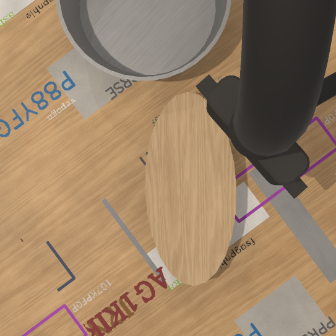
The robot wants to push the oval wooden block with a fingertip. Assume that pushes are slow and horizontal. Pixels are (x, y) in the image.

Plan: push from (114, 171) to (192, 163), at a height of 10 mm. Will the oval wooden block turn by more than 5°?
Yes.

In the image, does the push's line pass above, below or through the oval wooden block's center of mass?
Above it

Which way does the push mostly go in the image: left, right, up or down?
right
